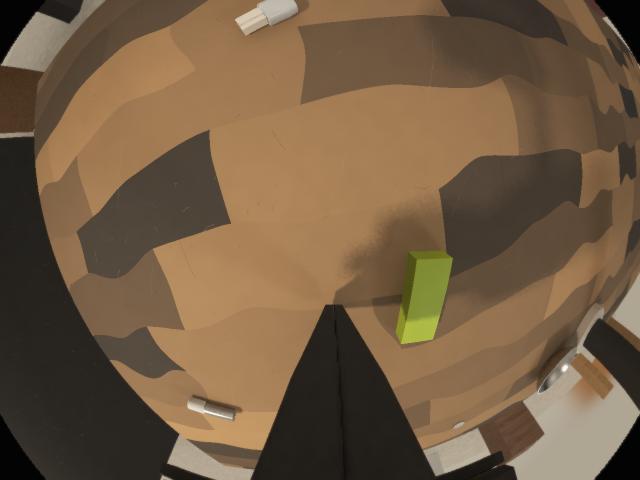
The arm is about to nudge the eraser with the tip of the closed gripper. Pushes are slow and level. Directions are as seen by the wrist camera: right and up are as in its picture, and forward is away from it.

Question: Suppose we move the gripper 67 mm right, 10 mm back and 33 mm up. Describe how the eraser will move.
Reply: It slides, and turns clockwise by about 40° (seen from above).
